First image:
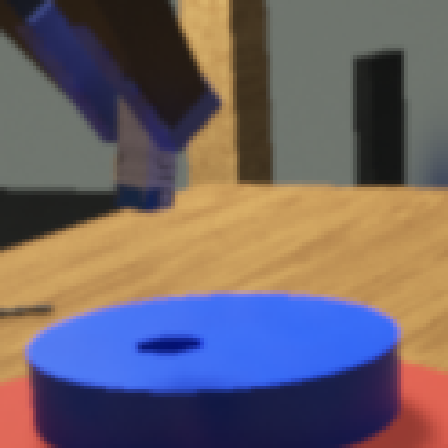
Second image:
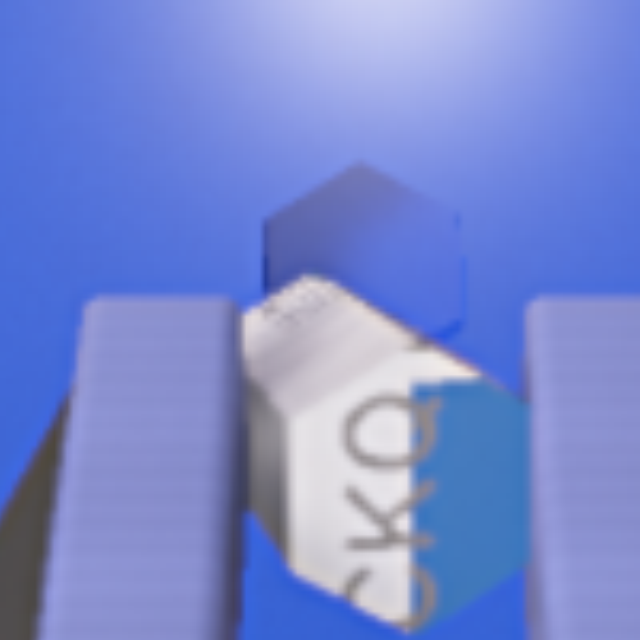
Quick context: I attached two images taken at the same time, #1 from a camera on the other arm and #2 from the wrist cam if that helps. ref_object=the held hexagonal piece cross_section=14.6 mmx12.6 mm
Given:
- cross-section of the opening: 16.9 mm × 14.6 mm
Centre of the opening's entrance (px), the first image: [169, 344]
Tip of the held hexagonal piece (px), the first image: [143, 202]
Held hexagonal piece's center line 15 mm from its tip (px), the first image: [147, 133]
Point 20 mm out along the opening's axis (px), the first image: [164, 254]
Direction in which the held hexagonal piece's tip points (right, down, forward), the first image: [-0.05, 0.90, 0.44]
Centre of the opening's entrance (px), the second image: [363, 275]
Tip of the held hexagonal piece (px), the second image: [315, 391]
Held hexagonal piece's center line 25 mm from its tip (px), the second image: [404, 477]
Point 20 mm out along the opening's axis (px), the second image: [360, 316]
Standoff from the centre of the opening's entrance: 31.5 mm
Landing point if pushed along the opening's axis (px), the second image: [327, 312]
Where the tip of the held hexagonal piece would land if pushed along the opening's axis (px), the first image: [152, 344]
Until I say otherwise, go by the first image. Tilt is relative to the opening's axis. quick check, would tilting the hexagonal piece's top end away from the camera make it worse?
no
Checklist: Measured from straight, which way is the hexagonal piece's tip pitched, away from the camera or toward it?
The tip is pitched 10° away from the camera.
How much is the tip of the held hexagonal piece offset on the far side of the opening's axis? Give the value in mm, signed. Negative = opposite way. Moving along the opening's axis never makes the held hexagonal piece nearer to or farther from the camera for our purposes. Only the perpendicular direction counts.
+0.8
